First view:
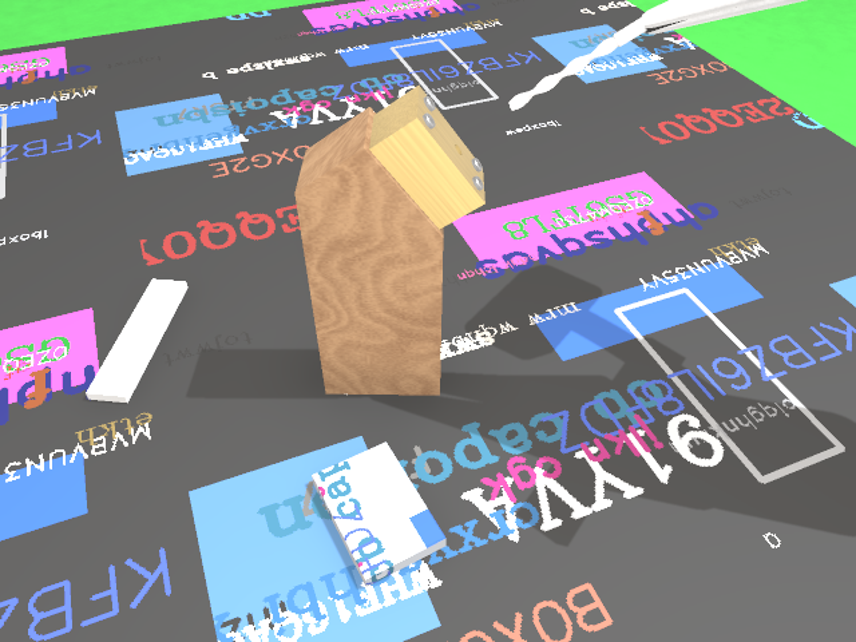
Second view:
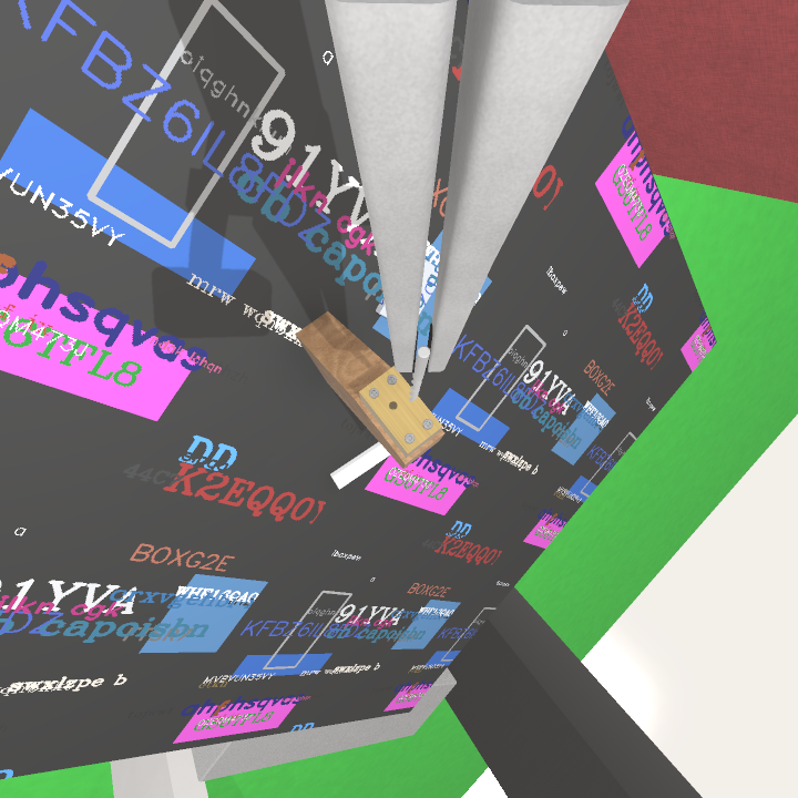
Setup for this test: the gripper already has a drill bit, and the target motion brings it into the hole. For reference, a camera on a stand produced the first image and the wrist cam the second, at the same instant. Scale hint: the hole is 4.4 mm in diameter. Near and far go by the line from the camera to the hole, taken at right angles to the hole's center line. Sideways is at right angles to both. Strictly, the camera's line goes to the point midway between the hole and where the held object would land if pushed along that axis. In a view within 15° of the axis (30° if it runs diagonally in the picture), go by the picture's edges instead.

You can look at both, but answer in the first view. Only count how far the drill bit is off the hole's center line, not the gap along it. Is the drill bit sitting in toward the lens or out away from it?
in
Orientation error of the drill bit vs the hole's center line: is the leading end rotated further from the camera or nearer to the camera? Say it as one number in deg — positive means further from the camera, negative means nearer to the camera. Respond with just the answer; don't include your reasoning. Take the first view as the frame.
0.0
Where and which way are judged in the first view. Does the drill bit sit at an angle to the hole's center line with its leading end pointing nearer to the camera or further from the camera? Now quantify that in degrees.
0.0 degrees
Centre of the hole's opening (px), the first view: [458, 149]
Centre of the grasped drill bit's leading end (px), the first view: [510, 106]
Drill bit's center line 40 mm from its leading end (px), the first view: [623, 36]
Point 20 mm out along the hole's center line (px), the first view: [506, 120]
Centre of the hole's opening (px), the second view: [393, 405]
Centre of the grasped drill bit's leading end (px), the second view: [412, 397]
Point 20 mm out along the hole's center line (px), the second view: [393, 396]
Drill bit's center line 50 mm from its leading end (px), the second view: [420, 367]
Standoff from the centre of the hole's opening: 25.0 mm
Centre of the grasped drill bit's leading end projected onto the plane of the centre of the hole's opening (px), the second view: [409, 408]
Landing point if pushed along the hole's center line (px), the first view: [448, 145]
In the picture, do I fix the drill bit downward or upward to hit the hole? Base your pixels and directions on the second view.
Fix it upward in the picture.
